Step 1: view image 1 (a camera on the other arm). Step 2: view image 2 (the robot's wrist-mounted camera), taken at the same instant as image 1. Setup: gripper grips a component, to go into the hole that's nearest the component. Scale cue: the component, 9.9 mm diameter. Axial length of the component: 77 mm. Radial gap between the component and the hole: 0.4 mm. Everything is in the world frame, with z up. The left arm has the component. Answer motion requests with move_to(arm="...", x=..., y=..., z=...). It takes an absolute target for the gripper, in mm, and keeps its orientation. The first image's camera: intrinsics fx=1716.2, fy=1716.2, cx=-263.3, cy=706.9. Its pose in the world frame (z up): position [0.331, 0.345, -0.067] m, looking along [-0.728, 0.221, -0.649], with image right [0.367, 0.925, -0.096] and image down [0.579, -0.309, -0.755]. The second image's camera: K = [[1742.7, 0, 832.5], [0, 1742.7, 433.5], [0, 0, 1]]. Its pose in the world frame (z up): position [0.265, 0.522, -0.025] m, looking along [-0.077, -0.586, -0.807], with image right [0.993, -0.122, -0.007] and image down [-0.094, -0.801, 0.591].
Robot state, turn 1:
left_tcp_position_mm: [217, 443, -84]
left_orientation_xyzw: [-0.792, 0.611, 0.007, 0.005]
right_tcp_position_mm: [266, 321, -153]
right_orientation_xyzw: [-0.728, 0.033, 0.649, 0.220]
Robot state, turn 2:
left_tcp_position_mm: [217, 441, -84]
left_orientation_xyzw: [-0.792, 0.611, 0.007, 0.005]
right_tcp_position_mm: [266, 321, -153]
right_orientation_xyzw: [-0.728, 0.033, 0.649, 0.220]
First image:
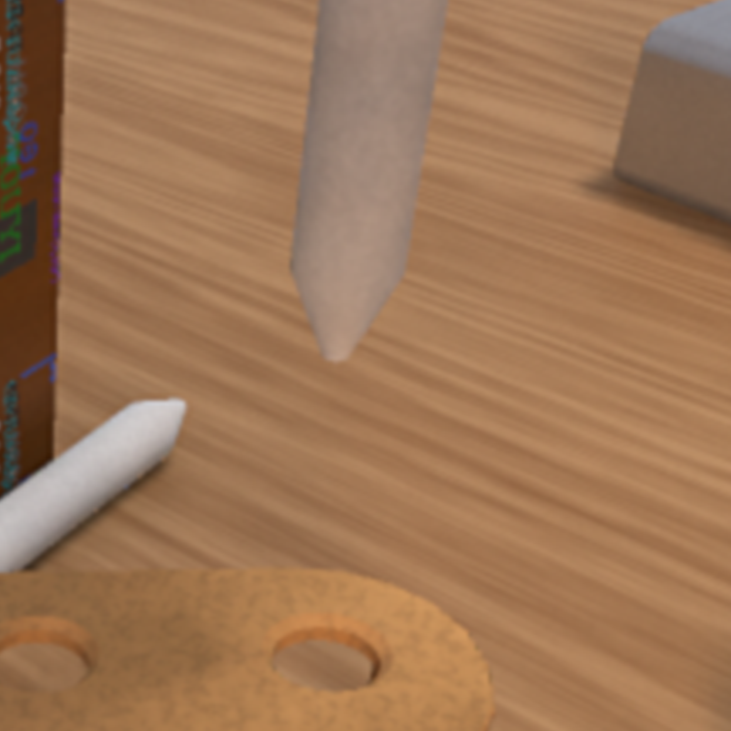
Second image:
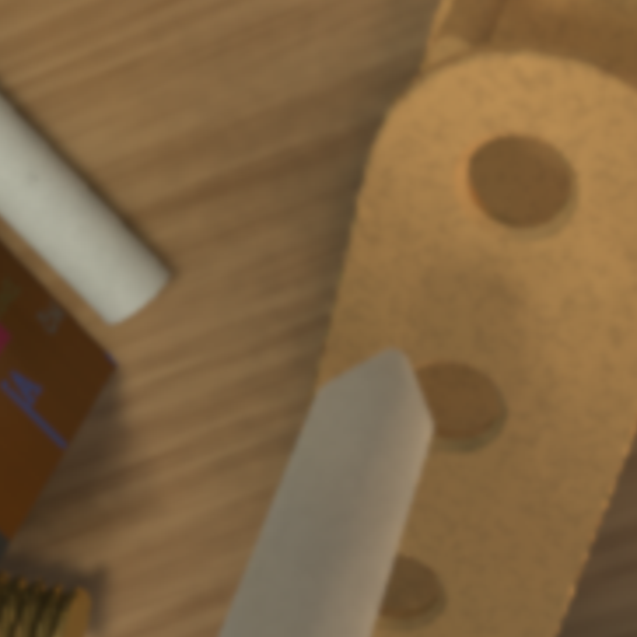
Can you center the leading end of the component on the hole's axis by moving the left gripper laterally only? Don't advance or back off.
move_to(arm="left", x=223, y=440, z=-84)
